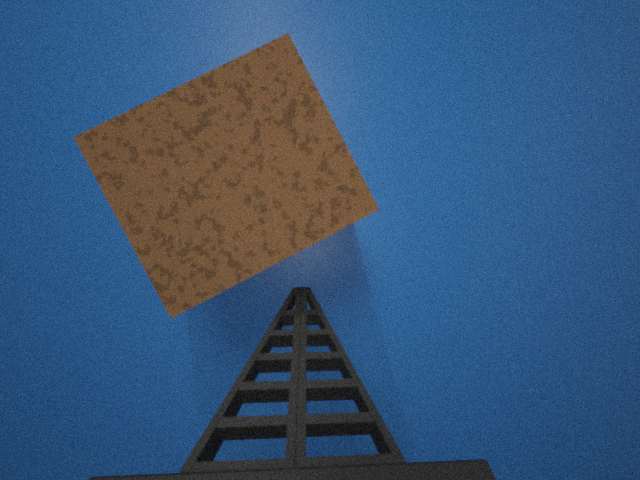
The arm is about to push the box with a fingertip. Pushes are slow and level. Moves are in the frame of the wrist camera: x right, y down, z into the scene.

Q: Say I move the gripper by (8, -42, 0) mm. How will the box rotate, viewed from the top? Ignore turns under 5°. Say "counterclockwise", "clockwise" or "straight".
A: counterclockwise

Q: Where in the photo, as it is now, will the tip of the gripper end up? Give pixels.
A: (317, 207)

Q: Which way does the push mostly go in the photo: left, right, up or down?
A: up

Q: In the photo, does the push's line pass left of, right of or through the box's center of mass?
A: Right of it
